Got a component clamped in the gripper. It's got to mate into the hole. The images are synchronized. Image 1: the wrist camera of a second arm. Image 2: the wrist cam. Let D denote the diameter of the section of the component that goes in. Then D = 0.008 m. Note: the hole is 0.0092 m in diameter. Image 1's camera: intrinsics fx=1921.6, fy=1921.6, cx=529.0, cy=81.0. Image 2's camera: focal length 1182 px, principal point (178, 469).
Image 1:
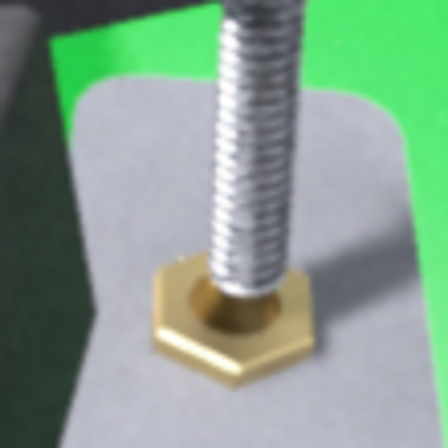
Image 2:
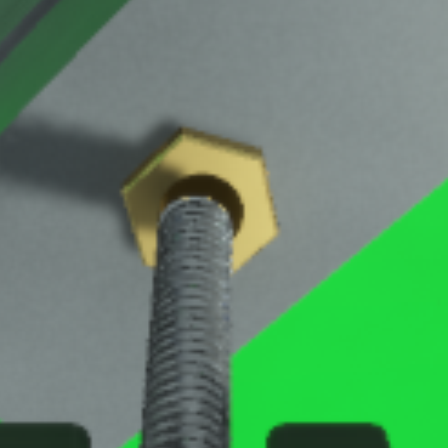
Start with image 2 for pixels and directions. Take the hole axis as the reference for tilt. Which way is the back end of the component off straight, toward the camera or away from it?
Away from the camera, by 8°.
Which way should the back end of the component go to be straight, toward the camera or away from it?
Toward the camera, by 8°.
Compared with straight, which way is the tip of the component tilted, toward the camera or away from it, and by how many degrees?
Toward the camera, 8°
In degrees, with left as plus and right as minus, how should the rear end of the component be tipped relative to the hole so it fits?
-2°
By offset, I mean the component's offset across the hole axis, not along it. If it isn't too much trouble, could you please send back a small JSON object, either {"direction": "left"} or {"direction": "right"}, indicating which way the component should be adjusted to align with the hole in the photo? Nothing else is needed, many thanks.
{"direction": "right"}
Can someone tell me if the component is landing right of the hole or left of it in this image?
It's landing left of it.
